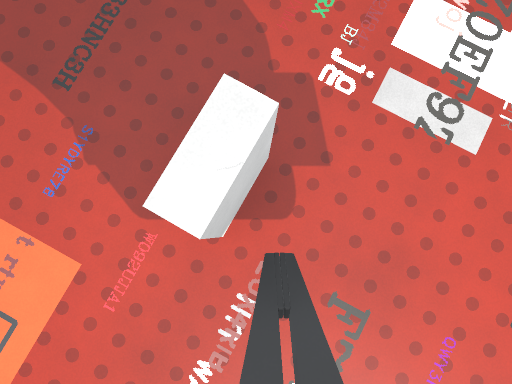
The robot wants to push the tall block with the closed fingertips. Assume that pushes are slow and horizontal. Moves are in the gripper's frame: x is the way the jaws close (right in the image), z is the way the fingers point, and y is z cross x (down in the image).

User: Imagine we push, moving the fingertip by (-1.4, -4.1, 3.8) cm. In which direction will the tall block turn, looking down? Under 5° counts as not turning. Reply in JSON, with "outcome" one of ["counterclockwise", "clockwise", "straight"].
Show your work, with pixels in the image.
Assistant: The push goes from (278, 257) to (244, 117).
In the image, it goes mostly up.
The center of mass is at (223, 175). Projected to the push's height, it's at (226, 181).
The push's line passes right of the center of mass.
Pushing up, right of the center of mass, turns it counterclockwise.
Answer: {"outcome": "counterclockwise"}

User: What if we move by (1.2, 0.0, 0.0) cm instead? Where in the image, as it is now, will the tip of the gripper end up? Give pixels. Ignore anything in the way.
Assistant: (309, 257)

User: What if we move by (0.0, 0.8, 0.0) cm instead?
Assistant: (277, 270)

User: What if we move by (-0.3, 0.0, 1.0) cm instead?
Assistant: (270, 239)

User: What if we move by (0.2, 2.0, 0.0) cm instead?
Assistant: (280, 290)

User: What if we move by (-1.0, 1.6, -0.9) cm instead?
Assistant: (253, 303)

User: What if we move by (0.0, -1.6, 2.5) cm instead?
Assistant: (277, 187)
